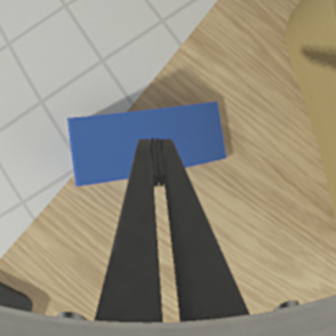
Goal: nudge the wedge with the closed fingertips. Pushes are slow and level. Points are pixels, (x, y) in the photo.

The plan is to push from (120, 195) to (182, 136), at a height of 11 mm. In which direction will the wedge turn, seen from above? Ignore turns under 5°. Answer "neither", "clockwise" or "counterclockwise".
counterclockwise
